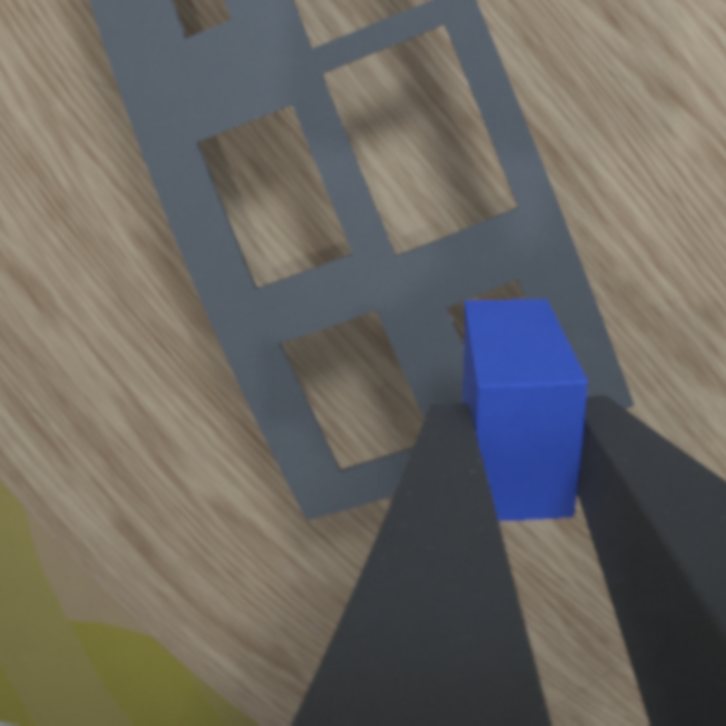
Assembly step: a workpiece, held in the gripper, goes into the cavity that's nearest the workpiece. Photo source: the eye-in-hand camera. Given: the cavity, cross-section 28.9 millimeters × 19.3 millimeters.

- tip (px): [503, 357]
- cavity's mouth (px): [502, 343]
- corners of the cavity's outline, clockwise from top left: [446, 307], [517, 279], [556, 376], [486, 403]
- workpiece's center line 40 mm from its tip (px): [525, 443]
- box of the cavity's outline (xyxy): [446, 279, 556, 403]
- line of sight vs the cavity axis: 19.8°
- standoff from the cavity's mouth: 26.5 mm
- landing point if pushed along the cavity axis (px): [492, 322]
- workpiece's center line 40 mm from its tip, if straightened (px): [527, 434]
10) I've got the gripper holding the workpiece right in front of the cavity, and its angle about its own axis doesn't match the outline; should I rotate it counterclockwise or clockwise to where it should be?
Rotate it 22.0° counterclockwise.
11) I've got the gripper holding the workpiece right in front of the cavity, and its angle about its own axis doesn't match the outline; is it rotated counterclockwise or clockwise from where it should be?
It's rotated 22.0° clockwise from where it should be.
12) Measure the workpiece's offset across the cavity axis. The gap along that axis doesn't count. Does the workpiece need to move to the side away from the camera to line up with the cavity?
Yes
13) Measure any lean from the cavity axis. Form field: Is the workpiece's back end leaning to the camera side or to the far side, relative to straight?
The back end leans 2.3° to the far side.
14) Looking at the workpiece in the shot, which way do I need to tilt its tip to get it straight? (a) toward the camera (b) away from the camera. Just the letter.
b
